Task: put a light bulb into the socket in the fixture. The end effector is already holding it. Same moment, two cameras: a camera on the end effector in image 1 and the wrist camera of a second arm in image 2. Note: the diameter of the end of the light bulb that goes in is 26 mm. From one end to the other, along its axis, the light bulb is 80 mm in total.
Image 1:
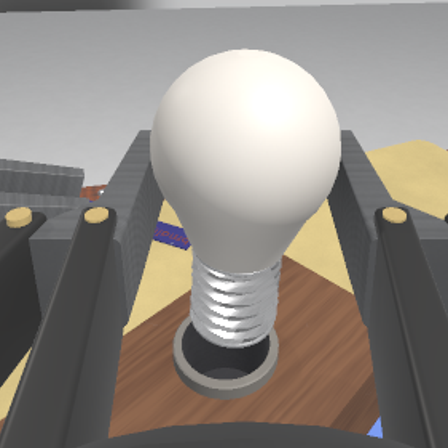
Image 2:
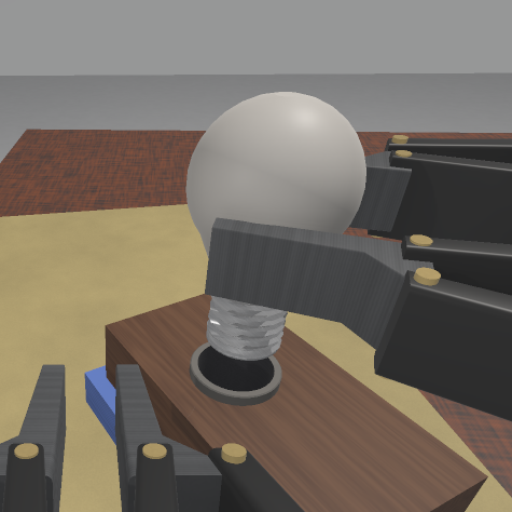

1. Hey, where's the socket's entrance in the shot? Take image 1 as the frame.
(225, 341)
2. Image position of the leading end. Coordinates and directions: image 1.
(232, 315)
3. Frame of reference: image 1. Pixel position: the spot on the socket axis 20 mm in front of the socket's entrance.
(226, 287)
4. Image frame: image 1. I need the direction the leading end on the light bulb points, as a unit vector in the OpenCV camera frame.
[-0.07, 0.94, 0.34]
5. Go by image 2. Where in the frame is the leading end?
(242, 339)
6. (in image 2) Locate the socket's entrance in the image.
(235, 365)
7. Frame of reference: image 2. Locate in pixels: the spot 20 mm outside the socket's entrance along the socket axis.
(243, 320)
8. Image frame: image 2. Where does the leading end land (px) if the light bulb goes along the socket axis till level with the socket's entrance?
(237, 362)
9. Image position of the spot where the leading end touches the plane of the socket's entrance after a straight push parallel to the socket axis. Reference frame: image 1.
(232, 342)
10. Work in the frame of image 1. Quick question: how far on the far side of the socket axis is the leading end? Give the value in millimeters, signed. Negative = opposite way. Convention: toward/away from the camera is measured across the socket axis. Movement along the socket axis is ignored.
-0.6
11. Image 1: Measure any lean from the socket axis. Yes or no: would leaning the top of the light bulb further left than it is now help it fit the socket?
yes
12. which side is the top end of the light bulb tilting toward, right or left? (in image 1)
right
